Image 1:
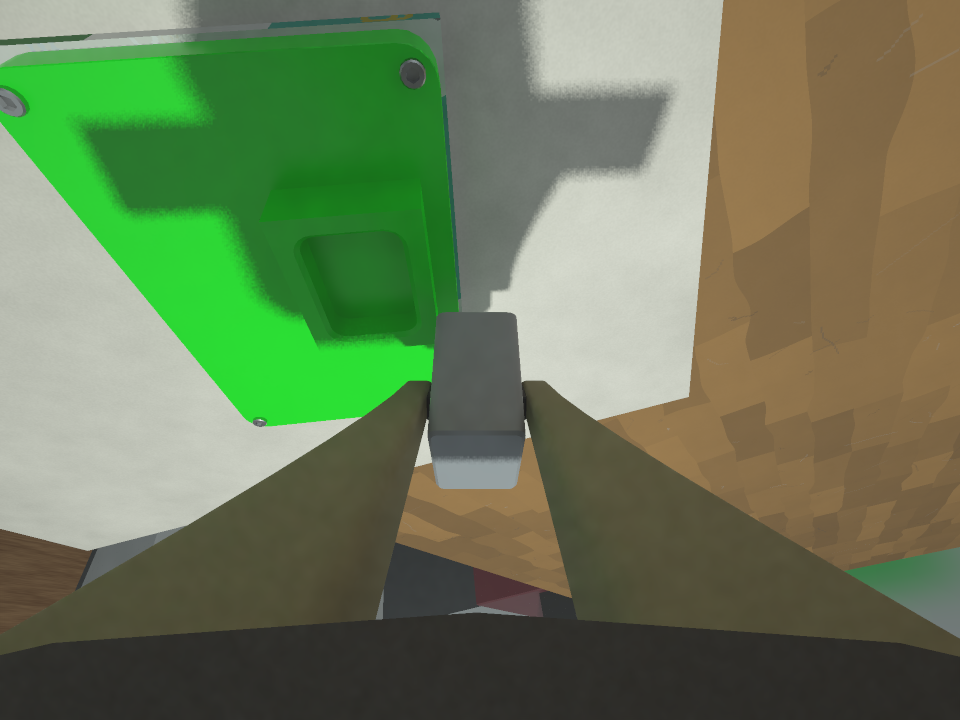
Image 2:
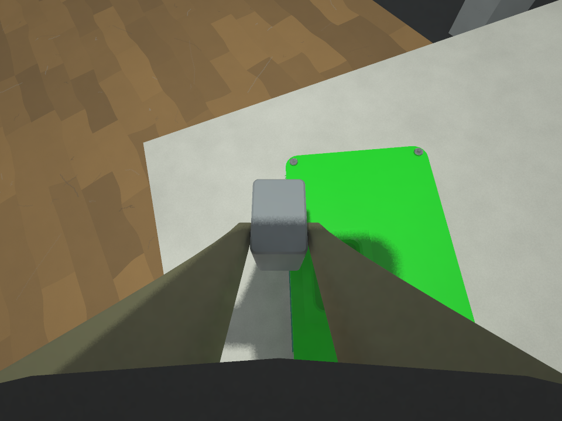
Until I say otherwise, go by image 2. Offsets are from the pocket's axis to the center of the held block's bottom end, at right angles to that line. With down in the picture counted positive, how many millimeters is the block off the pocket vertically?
-15 mm

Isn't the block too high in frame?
Yes

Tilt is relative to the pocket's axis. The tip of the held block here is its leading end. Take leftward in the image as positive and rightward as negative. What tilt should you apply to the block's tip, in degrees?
-6°

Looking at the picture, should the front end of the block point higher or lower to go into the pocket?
higher

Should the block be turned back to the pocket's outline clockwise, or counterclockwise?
counterclockwise

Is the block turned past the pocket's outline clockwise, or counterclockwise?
clockwise

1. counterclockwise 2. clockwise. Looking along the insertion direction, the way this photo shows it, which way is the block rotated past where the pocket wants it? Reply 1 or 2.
2

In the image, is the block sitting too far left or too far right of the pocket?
Left

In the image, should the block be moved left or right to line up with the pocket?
Right
